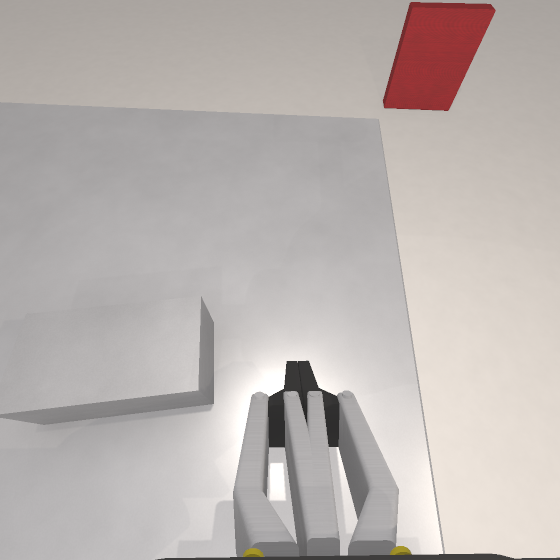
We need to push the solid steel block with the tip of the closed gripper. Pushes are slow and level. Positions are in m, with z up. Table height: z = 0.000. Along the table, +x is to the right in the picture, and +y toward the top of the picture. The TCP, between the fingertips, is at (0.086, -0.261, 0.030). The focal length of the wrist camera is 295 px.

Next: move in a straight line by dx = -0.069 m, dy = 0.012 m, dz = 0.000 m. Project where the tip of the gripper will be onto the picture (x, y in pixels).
(186, 357)

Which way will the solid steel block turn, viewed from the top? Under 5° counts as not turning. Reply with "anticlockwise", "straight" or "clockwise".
straight
